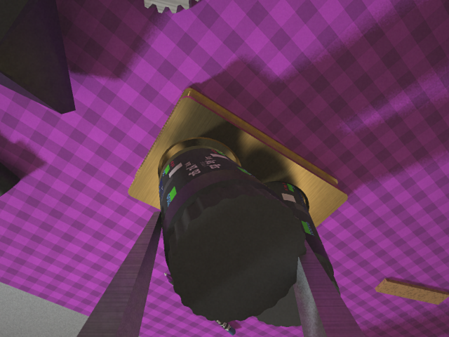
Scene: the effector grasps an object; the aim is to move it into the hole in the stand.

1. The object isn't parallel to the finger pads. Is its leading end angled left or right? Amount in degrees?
14° left

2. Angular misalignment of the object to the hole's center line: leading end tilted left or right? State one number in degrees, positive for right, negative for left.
-11

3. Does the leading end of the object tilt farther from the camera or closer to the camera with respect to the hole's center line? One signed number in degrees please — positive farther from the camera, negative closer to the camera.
19

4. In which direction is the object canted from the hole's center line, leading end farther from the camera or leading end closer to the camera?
farther

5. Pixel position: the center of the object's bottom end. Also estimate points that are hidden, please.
(198, 183)

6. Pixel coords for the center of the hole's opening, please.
(200, 175)

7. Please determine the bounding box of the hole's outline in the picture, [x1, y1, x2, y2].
[160, 139, 239, 205]

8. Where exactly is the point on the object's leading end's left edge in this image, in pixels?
(161, 182)

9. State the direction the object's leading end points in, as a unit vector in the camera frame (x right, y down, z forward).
[-0.26, -0.24, 0.94]

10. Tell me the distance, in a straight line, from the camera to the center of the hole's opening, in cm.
19.7 cm

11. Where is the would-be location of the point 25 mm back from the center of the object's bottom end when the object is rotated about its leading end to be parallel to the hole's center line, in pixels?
(196, 206)

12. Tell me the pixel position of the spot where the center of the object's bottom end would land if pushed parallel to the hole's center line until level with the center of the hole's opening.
(199, 176)

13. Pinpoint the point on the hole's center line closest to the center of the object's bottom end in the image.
(199, 182)

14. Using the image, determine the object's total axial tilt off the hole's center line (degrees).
22
